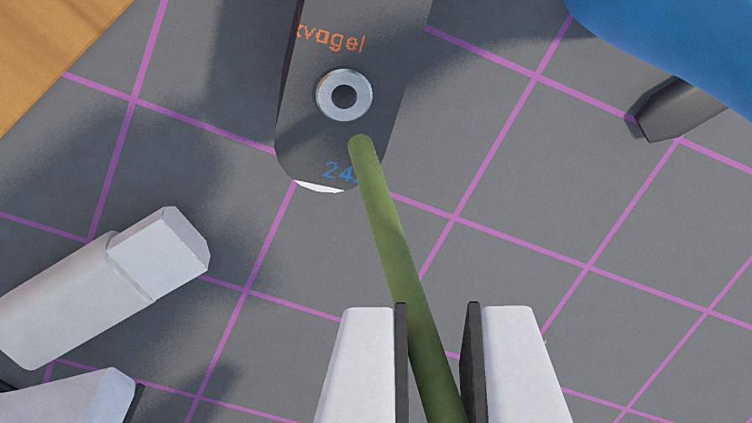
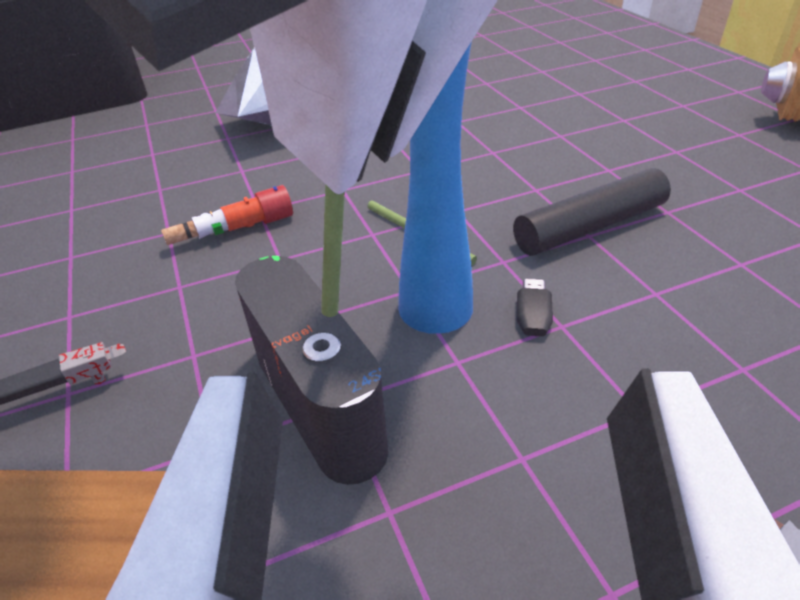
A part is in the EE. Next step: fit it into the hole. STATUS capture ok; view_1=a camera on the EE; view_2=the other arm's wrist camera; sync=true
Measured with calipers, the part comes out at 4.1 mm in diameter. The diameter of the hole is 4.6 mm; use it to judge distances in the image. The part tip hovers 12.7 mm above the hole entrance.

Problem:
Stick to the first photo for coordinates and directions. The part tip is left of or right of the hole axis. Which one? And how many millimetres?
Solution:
right, 1.9 mm

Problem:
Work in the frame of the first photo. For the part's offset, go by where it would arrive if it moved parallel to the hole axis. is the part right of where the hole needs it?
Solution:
yes

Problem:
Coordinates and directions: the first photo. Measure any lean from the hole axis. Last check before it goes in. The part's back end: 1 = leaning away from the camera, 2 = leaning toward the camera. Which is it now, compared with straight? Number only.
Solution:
1

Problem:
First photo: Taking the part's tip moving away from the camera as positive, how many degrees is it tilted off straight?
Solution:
-6°

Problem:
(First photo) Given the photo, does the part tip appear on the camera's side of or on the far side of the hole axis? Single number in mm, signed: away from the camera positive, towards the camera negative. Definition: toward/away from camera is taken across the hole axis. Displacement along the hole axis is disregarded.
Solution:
3.5

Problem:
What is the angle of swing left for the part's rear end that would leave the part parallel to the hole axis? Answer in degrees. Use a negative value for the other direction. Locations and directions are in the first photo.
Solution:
6
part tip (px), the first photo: (360, 145)
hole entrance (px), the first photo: (344, 96)
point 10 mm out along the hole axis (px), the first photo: (346, 119)
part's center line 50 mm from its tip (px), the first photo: (434, 378)
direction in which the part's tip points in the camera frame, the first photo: [-0.18, -0.59, 0.78]
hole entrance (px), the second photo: (321, 345)
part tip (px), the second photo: (329, 311)
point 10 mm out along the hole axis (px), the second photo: (315, 317)
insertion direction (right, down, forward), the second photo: [0.04, 0.74, 0.67]
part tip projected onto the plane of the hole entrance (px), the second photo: (335, 347)
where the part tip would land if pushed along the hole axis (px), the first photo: (356, 114)

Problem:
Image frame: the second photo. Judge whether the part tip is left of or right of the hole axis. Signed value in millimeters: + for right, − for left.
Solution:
3.6

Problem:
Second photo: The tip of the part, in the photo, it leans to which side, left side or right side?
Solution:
left

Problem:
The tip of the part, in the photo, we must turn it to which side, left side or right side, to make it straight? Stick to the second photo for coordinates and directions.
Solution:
right

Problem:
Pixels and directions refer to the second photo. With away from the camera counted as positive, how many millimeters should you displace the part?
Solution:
1.5 mm

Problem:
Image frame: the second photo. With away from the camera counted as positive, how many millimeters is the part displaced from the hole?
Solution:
-1.5 mm
